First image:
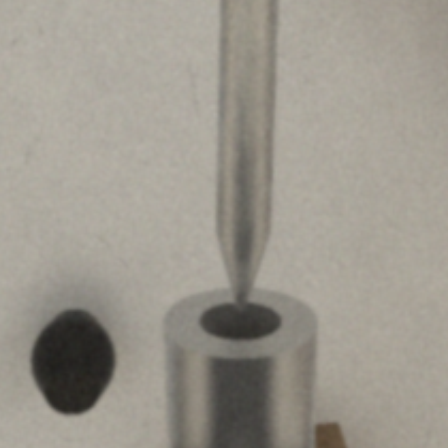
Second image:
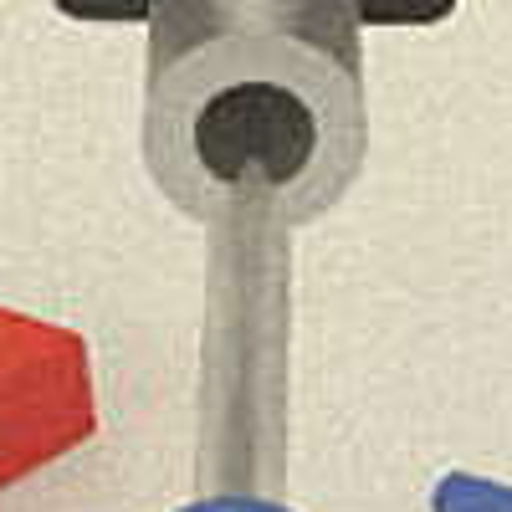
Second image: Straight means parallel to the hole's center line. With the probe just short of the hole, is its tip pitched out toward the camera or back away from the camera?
Out toward the camera
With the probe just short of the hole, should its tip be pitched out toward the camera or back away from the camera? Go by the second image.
Back away from the camera
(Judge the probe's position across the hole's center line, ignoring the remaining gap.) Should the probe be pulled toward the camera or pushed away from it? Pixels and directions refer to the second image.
pulled
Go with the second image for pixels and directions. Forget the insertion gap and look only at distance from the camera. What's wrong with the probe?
Too far from the camera.
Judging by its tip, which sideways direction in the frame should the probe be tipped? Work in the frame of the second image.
Left
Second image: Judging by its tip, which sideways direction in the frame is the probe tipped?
Right
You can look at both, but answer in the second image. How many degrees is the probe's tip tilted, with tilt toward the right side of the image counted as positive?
1.6°
